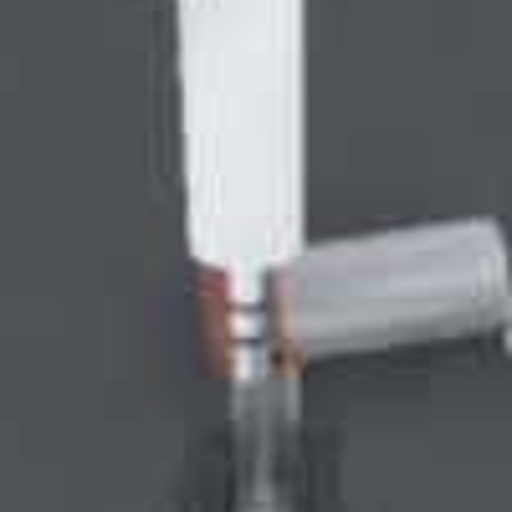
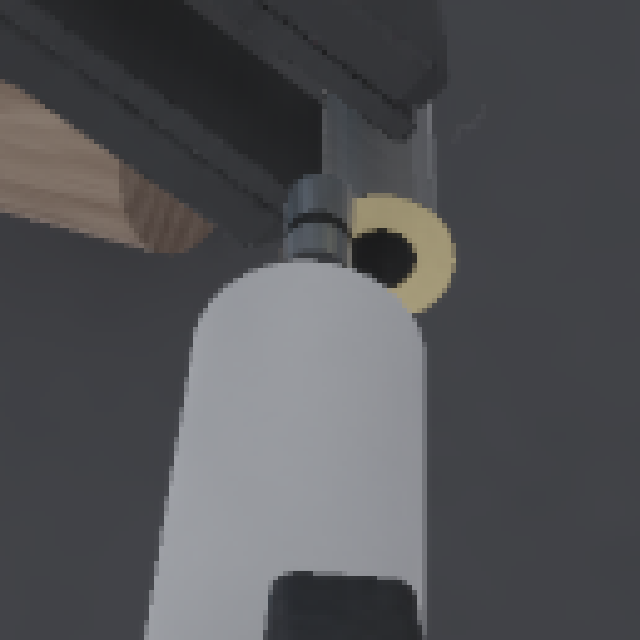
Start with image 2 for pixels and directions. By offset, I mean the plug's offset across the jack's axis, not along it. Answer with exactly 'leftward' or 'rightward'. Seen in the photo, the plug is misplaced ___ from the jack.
leftward
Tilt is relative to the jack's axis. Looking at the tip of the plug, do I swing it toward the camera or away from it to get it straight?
Toward
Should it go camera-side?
No.
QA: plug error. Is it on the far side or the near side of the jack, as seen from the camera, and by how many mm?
Near side, 4.2 mm
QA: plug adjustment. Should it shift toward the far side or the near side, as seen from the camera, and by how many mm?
Far side, 4.2 mm
